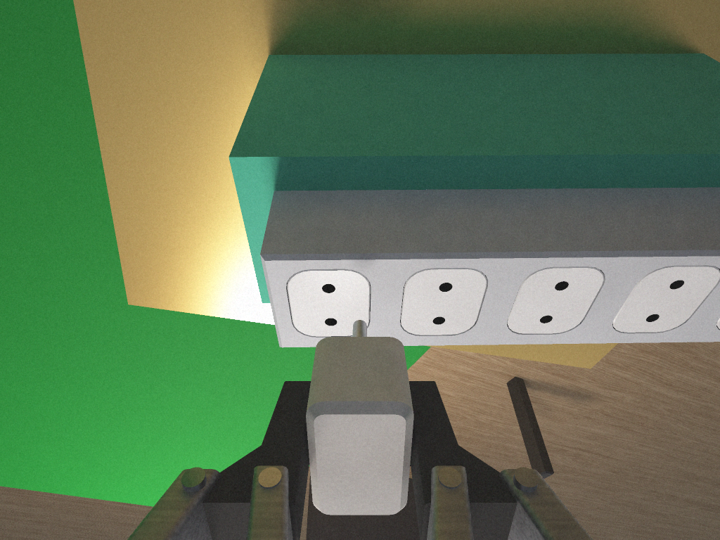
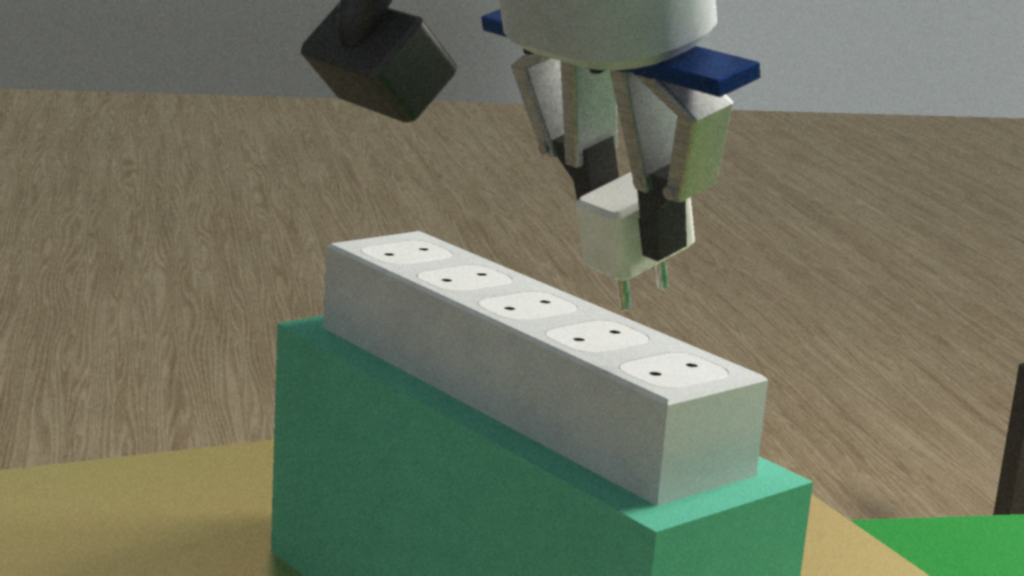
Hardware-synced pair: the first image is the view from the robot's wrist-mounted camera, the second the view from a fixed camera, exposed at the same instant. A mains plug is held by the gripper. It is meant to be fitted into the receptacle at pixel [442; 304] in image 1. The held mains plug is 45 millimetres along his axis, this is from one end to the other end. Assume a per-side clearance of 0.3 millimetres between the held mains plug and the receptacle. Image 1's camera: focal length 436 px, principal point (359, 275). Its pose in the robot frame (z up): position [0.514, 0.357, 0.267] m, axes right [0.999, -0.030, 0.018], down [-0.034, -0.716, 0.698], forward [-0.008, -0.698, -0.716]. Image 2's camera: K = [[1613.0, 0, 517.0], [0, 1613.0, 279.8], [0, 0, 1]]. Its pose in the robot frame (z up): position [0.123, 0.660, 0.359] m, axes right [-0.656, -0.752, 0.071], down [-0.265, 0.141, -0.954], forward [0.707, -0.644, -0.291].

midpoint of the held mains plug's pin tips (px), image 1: (359, 349)
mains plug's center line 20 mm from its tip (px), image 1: (359, 392)
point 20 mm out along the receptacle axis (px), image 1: (450, 347)
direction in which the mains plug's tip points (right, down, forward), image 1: [0.00, -0.47, 0.88]
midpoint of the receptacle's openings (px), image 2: (597, 335)
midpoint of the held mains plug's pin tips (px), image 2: (644, 298)
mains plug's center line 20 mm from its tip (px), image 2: (639, 250)
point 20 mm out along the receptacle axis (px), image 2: (601, 287)
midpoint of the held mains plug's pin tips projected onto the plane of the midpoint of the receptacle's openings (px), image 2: (638, 364)
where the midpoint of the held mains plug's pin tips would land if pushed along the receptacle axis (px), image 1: (358, 291)

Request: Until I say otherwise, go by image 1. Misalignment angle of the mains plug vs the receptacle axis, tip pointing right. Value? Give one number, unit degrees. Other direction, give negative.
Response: -1

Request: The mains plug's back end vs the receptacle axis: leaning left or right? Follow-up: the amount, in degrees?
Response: 1° right

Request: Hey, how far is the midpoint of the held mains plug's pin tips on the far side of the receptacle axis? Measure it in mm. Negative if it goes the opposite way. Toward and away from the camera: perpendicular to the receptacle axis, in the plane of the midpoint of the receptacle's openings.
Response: -12.5

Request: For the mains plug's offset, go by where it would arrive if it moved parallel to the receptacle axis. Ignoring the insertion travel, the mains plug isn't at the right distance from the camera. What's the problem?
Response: It's too close to the camera.

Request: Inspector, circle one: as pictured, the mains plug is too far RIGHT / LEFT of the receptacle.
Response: Left

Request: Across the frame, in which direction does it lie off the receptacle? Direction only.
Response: left

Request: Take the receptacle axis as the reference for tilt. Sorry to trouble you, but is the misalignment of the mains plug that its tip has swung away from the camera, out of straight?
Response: Yes

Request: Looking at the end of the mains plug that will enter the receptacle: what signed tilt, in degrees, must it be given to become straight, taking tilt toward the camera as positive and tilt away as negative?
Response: 16°
